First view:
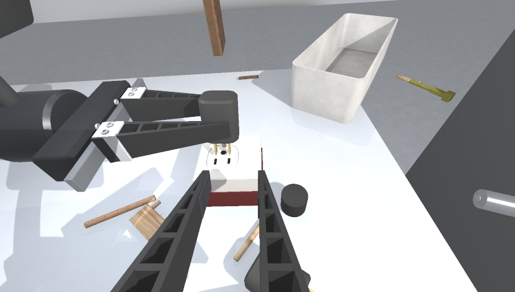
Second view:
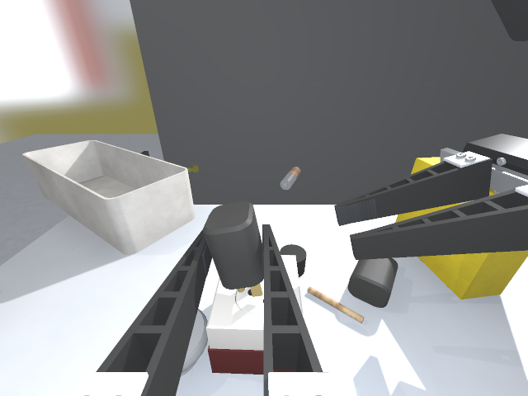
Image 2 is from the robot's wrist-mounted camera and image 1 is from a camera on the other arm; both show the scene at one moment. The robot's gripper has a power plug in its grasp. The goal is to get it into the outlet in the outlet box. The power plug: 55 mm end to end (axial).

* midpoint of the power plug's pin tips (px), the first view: (223, 150)
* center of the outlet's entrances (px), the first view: (222, 157)
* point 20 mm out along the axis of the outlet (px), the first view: (219, 142)
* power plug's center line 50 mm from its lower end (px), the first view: (218, 101)
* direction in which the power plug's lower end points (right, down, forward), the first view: [-0.01, 0.82, 0.57]
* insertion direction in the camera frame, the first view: [0.05, 0.69, 0.72]
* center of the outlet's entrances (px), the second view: (261, 292)
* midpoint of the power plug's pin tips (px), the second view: (250, 288)
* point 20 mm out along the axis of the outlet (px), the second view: (261, 269)
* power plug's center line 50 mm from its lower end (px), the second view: (231, 222)
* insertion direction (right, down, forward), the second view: [0.00, 0.88, 0.48]
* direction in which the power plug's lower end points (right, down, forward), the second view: [0.19, 0.89, 0.41]
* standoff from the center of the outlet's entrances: 2.4 mm
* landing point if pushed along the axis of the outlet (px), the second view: (250, 291)
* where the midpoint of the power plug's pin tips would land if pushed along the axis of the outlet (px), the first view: (224, 151)
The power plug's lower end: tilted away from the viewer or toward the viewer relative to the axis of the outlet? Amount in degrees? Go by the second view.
toward, 4°
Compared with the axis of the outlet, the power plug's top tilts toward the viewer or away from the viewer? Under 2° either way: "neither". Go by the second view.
away
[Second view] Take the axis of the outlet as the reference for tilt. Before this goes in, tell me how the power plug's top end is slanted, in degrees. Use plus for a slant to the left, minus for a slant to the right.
+11°
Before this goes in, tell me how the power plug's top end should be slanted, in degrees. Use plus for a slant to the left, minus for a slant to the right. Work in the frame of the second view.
-11°
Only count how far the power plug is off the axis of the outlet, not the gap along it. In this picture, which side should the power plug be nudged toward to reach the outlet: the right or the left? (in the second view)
It should be nudged toward the right.
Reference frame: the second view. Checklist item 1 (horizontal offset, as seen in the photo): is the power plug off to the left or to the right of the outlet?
Left
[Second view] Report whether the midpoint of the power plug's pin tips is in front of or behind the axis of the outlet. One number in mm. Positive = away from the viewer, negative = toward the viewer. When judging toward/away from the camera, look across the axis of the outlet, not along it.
1.1
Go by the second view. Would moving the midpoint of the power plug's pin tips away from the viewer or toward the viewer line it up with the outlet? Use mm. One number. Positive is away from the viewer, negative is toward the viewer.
-1.1
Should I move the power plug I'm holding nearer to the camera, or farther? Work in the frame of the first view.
I should move it nearer.
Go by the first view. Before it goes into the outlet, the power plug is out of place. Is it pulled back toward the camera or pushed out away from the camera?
Pushed out
